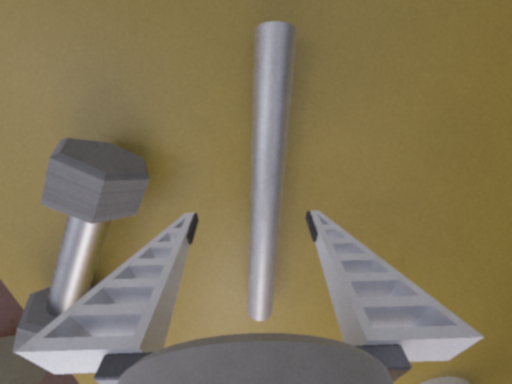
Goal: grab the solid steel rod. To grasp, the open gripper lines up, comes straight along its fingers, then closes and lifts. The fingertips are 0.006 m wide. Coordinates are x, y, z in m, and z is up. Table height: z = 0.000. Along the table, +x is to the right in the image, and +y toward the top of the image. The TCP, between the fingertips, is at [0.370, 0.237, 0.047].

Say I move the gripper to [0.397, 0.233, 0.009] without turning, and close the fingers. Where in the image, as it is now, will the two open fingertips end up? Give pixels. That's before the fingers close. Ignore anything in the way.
[246, 197] and [327, 196]

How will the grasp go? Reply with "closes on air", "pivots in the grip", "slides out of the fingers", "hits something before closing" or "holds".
holds

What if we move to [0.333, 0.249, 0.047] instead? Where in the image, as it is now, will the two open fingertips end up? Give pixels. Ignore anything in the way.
[128, 198] and [241, 196]

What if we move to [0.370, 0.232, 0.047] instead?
[199, 224] and [305, 221]

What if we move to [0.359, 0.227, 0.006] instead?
[197, 204] and [277, 202]

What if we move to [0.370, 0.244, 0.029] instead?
[203, 193] and [299, 191]

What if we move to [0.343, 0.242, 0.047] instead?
[149, 209] and [259, 206]

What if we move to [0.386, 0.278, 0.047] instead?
[220, 145] and [341, 143]

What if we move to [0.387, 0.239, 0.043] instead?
[227, 210] and [331, 208]
